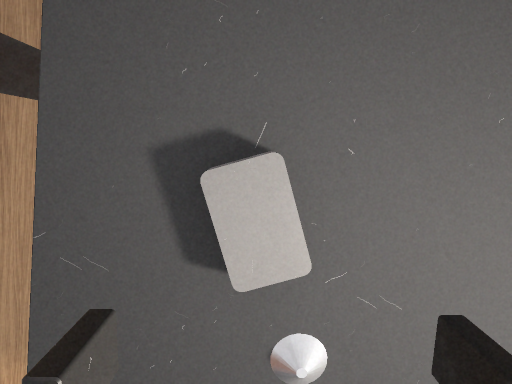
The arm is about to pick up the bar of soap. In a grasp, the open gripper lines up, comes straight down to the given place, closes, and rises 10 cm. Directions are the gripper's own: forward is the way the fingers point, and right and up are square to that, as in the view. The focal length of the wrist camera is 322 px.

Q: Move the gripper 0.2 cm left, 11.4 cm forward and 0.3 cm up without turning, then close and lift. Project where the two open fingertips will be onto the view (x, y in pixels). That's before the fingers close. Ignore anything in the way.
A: [184, 231] and [335, 234]

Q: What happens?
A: The fingers miss it, and close on air.

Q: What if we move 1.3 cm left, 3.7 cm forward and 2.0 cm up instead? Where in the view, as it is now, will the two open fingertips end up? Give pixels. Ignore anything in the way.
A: [120, 243] and [359, 248]

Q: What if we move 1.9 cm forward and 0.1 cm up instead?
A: [140, 305] and [406, 310]

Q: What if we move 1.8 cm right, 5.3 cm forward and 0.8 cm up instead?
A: [199, 258] and [410, 262]

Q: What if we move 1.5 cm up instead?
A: [116, 297] and [438, 302]
